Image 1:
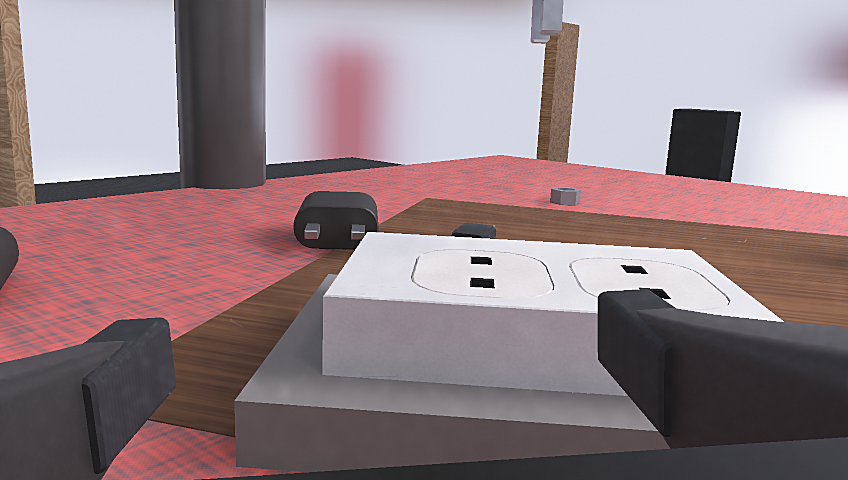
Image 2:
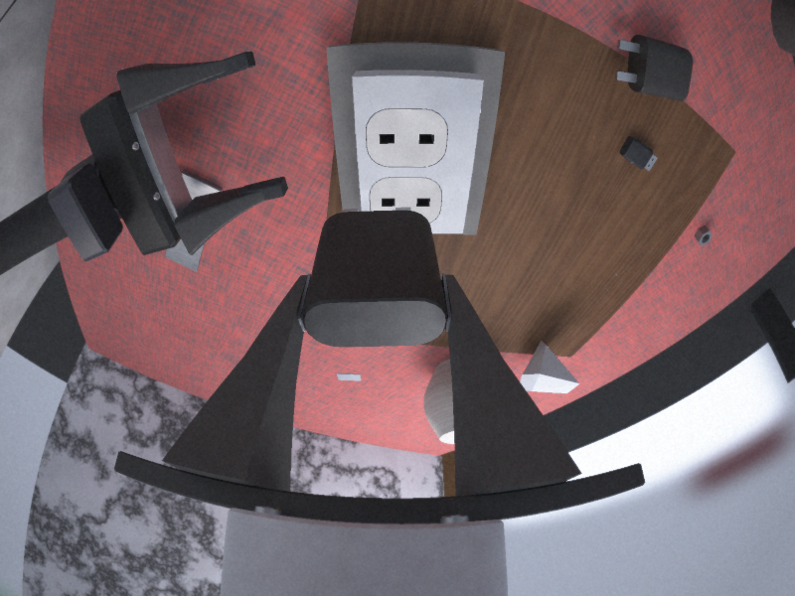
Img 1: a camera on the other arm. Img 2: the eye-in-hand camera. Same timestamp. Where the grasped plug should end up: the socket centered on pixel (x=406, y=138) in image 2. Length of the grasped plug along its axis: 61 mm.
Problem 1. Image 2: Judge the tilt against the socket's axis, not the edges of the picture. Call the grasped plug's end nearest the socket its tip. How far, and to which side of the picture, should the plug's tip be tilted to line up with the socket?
2° to the right
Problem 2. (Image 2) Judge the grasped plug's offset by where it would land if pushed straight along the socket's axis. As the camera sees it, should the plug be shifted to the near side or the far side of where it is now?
the near side
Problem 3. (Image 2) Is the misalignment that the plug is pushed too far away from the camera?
Yes
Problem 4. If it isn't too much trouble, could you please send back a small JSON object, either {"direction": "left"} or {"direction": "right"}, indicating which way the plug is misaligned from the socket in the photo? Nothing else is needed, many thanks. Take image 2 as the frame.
{"direction": "left"}
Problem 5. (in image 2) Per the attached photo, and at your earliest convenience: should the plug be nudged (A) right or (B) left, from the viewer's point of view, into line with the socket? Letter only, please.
A
